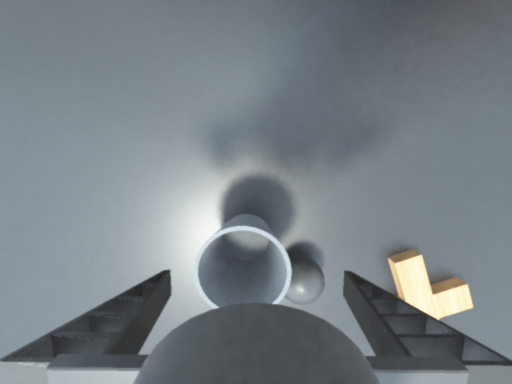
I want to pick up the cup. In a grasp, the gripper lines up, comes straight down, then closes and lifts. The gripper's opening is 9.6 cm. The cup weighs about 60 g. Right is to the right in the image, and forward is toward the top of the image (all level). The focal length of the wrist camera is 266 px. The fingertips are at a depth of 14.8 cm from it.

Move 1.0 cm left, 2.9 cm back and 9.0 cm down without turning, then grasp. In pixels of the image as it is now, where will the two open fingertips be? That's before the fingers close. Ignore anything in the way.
[193, 262] and [298, 263]

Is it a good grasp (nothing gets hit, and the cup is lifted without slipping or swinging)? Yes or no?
Yes

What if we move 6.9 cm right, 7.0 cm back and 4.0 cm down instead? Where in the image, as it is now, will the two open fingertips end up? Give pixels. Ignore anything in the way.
[285, 342] and [413, 343]

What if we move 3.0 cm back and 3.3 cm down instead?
[188, 298] and [326, 298]
